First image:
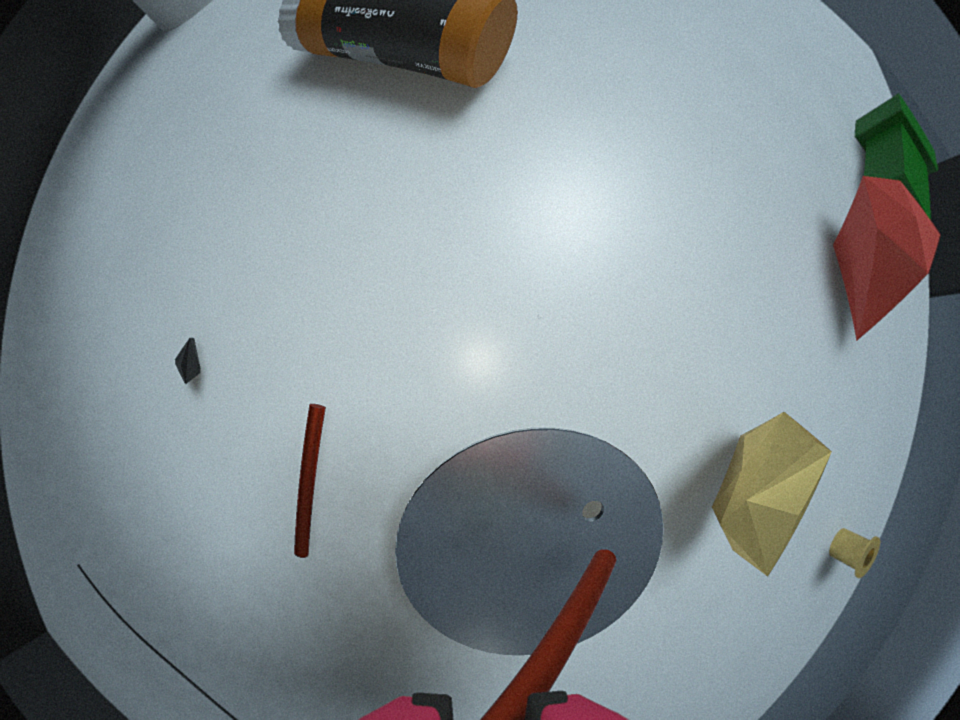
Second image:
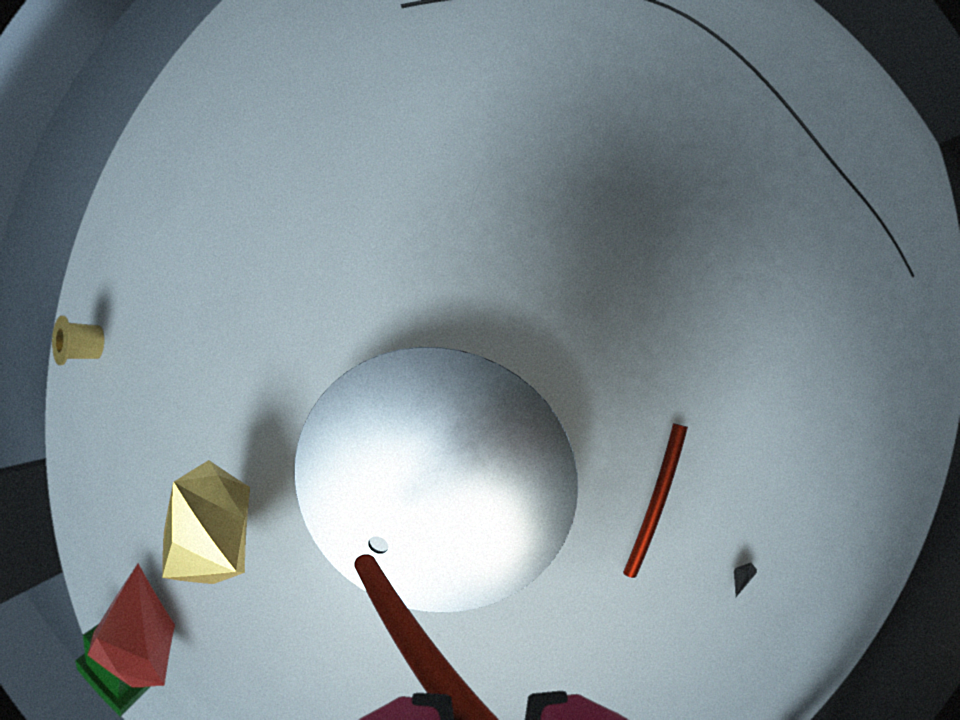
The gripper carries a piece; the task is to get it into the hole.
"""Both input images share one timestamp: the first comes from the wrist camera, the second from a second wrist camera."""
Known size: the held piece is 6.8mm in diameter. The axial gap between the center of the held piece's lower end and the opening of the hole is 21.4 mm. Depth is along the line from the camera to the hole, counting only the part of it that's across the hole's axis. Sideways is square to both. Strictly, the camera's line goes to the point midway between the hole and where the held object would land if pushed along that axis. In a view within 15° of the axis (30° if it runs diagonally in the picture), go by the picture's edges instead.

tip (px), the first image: [604, 559]
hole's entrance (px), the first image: [593, 511]
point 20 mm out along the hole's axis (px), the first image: [613, 538]
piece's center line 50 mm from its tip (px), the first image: [527, 690]
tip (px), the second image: [365, 563]
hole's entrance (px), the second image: [378, 545]
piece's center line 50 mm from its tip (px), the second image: [448, 691]
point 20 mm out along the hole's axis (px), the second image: [360, 576]
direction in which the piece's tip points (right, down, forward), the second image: [-0.53, 0.01, 0.85]
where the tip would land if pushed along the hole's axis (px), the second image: [383, 530]
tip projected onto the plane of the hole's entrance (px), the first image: [584, 527]
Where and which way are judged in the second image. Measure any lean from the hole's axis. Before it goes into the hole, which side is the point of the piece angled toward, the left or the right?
It's angled toward the left.
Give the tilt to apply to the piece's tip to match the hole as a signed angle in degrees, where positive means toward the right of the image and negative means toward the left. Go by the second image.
+27°
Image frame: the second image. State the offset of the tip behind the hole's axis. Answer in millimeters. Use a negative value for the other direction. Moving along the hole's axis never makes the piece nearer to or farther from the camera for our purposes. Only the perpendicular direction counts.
-6.3
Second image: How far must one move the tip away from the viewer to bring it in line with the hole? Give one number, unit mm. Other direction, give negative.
+6.3
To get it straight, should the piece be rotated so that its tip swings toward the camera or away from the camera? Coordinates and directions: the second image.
Toward the camera
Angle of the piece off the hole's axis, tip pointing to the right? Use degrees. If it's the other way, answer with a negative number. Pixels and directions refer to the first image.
+26
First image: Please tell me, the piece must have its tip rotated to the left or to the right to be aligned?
To the left.
